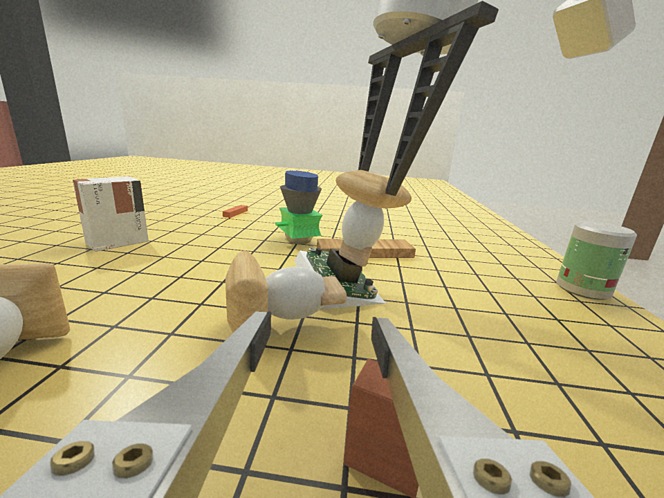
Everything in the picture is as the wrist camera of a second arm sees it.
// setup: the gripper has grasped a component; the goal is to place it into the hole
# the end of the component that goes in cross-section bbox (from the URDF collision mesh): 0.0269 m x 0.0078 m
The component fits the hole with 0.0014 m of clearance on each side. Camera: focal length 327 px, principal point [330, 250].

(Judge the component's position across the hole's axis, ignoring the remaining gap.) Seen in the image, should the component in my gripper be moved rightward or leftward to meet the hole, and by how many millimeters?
Leftward, 5 mm

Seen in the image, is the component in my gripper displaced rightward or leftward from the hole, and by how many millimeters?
Rightward, 5 mm

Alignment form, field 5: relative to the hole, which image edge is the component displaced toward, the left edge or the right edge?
Right edge
